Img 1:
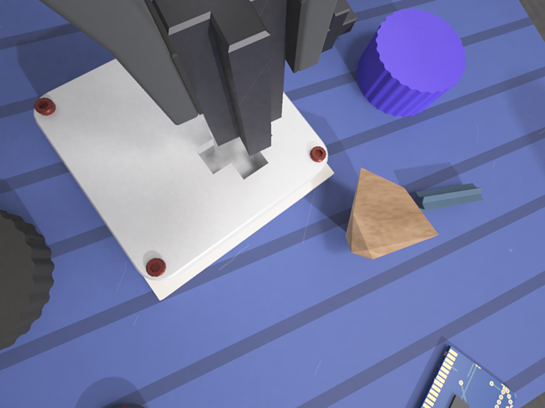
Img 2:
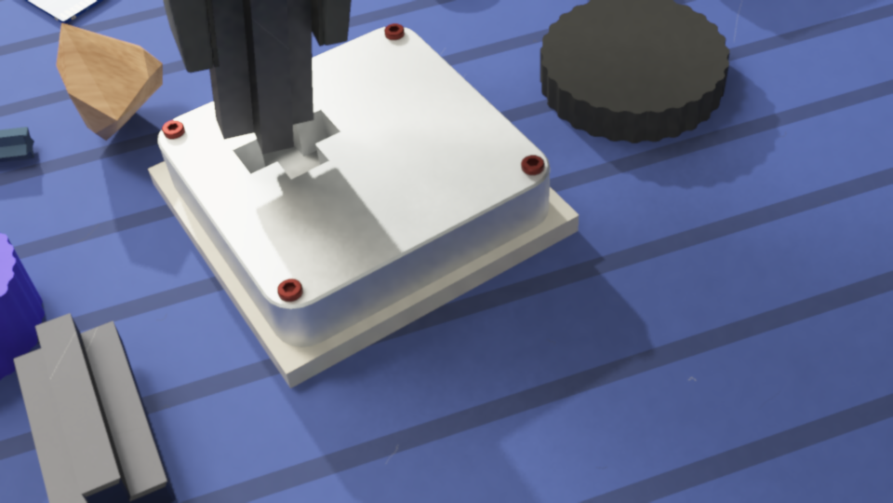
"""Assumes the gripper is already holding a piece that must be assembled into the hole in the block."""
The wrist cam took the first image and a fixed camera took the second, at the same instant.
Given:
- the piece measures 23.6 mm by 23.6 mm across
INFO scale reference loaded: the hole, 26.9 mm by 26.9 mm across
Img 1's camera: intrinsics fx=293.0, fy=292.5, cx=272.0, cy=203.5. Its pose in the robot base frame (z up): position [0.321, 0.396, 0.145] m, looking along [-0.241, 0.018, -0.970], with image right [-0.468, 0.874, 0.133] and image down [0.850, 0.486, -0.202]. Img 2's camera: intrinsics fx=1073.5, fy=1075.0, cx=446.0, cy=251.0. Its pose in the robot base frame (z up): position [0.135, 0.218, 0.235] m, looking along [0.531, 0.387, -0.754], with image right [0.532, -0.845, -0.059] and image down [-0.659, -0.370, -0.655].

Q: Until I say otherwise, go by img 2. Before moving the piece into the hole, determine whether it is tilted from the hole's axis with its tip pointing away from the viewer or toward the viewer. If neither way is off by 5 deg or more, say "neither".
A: neither

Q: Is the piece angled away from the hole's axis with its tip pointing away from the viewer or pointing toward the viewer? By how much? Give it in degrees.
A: 3 deg away

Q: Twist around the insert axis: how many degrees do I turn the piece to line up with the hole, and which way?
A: 11°, counterclockwise

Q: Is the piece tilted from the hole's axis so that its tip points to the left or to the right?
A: Left
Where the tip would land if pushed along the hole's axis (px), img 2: (271,149)
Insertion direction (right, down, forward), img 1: [-0.13, 0.20, 0.97]

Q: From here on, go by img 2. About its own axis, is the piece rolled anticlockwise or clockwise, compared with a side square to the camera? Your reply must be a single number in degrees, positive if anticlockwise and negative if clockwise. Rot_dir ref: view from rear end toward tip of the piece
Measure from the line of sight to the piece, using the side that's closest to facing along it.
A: 13

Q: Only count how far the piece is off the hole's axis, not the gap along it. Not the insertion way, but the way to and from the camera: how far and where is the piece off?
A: 1.9 mm too close to the camera
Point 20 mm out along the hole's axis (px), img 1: (235,115)
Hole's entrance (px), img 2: (286,140)
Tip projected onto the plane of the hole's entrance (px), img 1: (244,135)
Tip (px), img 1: (245,122)
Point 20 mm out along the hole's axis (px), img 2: (273,82)
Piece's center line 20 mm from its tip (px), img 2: (260,60)
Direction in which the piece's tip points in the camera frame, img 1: [0.00, 0.21, 0.98]
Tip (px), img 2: (265,121)
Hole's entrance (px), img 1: (234,142)

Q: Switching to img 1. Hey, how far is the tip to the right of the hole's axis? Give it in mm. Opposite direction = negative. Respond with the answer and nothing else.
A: 3.3

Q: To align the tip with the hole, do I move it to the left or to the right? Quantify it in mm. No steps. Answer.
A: 3.3 mm left
